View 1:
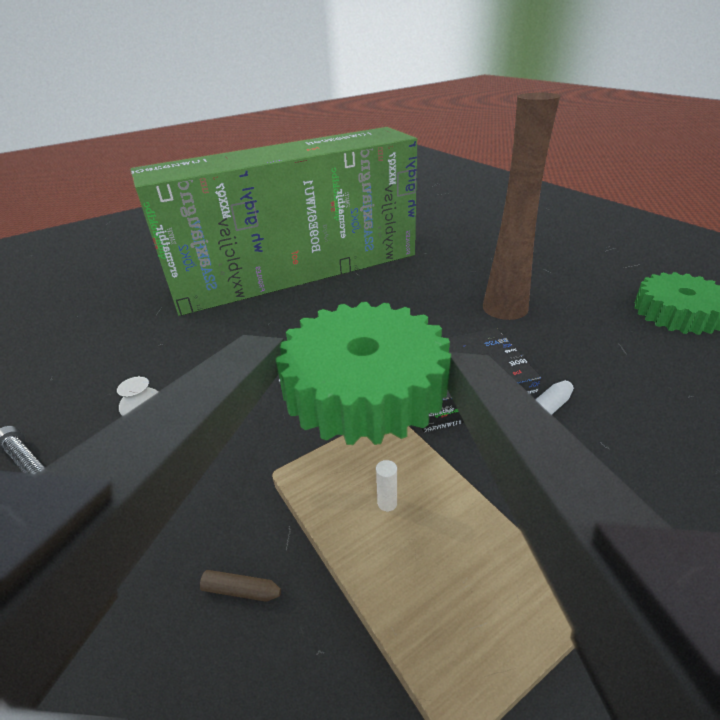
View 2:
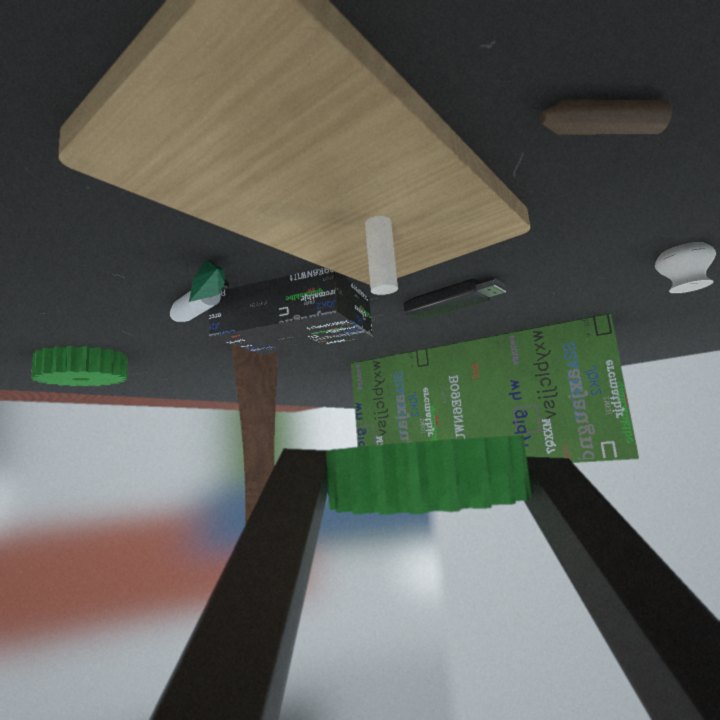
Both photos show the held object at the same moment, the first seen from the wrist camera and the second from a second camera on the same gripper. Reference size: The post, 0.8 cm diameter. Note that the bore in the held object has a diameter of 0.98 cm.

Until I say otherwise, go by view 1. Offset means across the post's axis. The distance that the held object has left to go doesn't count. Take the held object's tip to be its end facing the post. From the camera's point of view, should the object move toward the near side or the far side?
Toward the far side.
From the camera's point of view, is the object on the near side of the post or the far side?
The near side.
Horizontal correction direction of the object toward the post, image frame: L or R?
R
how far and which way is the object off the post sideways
6 mm left
